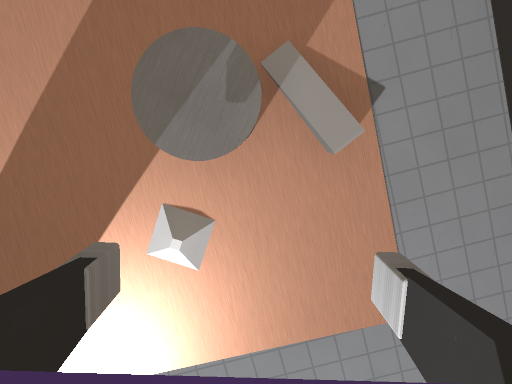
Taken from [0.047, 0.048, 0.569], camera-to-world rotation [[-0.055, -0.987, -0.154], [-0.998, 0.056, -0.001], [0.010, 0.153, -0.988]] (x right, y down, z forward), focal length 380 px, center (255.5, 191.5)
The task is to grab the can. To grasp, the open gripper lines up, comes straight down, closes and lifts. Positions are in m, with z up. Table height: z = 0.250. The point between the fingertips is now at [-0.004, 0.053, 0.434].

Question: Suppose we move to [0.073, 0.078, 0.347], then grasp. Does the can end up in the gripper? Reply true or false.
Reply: true

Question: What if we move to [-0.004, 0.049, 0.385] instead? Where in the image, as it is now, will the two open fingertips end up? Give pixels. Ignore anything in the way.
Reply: [161, 233] and [349, 239]

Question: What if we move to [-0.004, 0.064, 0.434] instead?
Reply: [89, 269] and [341, 278]

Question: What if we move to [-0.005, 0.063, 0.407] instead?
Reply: [118, 249] and [330, 256]

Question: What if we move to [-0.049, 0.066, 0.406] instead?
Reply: [122, 342] and [325, 348]
